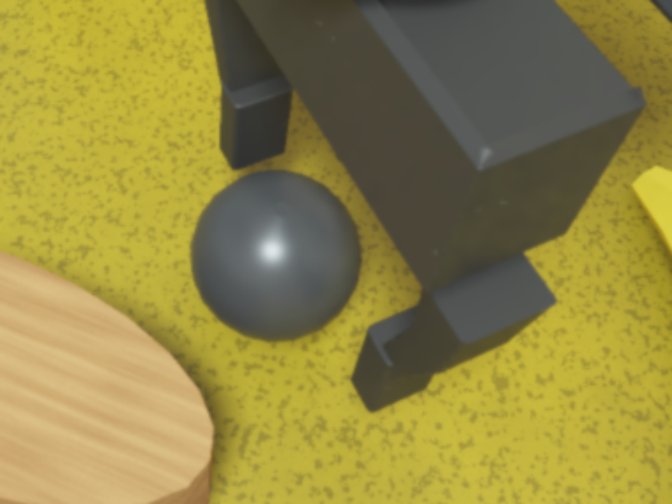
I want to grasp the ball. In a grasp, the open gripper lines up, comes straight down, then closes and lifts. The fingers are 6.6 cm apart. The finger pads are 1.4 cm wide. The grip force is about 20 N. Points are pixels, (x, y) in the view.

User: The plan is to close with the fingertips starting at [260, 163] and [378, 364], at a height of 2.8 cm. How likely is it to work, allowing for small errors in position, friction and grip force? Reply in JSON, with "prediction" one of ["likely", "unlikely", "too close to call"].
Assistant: {"prediction": "too close to call"}
